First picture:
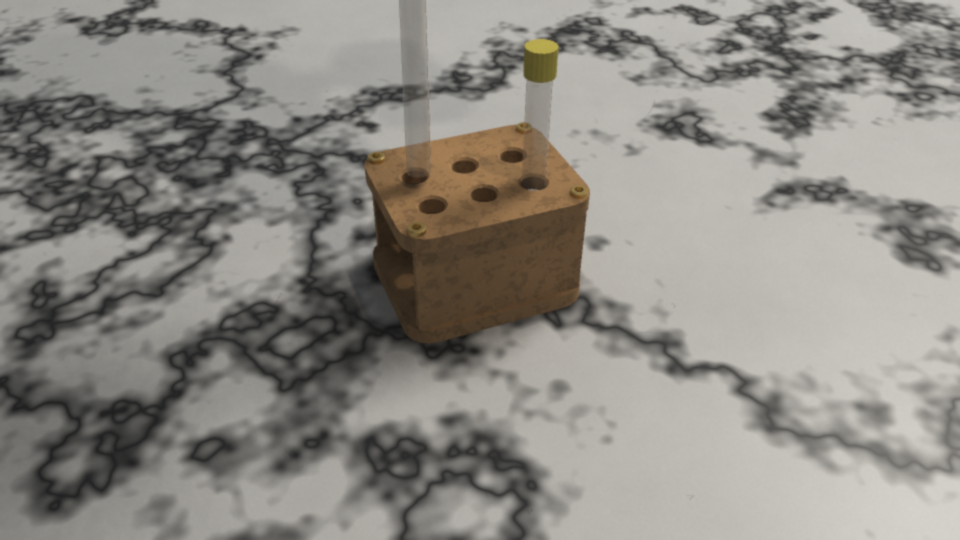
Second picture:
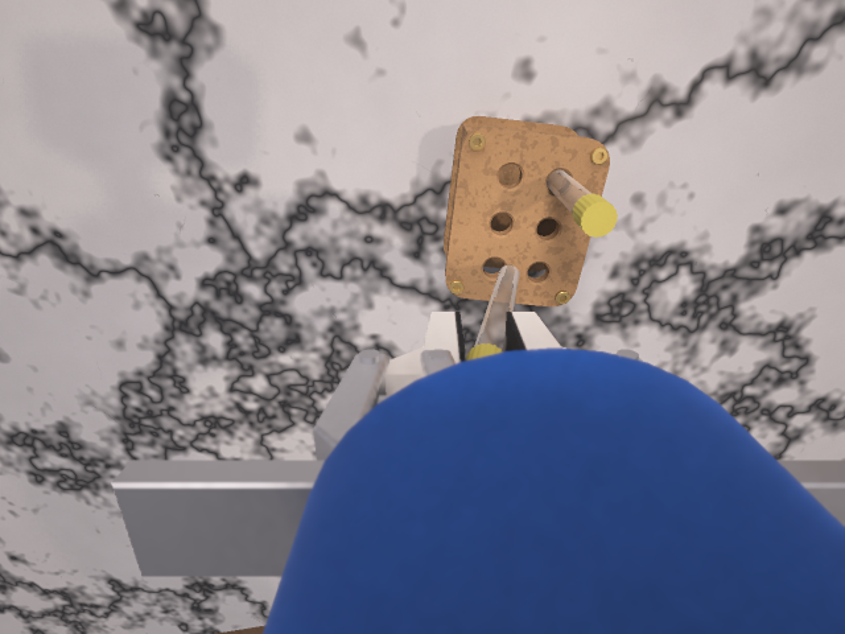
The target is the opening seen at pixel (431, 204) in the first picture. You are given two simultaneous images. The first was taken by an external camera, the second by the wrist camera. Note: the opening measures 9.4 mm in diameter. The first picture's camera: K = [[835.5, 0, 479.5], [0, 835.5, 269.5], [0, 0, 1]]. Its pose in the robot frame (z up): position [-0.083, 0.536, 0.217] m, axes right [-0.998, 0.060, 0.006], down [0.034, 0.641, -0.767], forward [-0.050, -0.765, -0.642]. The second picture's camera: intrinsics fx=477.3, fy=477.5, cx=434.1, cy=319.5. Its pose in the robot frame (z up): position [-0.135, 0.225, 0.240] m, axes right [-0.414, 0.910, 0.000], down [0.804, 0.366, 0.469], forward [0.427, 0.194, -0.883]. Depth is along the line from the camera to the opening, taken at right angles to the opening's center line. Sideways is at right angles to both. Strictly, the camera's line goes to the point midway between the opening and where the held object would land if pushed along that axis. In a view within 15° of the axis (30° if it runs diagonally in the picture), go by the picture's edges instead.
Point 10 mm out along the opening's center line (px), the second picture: [543, 282]

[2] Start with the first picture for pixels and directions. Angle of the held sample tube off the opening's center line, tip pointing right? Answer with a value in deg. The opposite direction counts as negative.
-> 0
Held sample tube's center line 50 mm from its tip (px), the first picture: [413, 29]
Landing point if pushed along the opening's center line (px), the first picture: [419, 184]
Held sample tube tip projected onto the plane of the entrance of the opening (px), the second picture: [507, 270]

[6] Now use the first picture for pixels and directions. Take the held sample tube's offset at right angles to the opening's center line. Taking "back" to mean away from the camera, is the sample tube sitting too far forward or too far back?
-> too far back

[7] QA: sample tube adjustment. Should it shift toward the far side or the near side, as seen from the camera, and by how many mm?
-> Near side, 12.9 mm
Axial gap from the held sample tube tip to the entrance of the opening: 4.5 mm
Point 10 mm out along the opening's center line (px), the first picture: [430, 180]
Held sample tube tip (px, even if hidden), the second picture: [509, 274]

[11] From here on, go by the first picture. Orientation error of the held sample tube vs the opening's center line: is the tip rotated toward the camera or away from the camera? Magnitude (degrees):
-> Toward, 14°
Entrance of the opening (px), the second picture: [538, 273]
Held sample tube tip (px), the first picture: [418, 173]
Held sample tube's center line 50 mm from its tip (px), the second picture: [498, 316]
